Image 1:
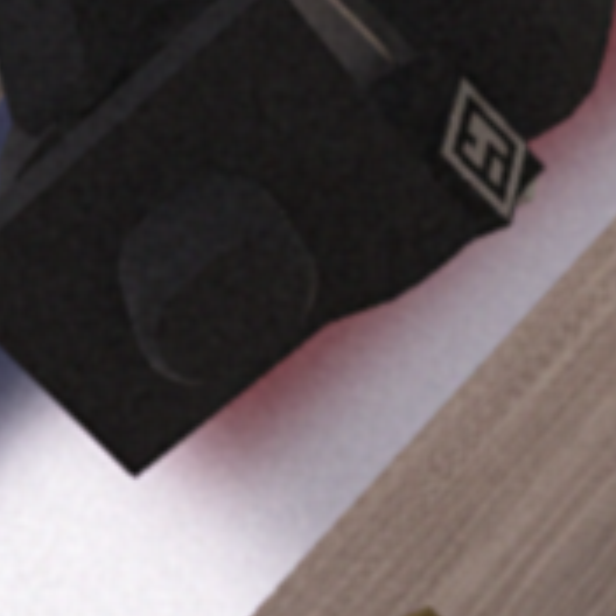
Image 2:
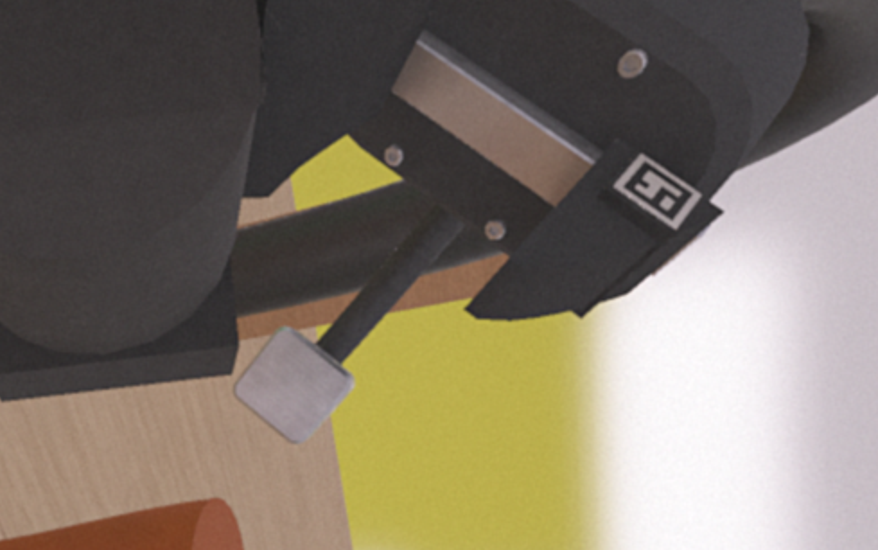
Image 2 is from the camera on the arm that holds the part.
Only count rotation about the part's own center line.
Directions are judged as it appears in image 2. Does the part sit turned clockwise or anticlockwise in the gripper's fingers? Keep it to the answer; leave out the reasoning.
anticlockwise
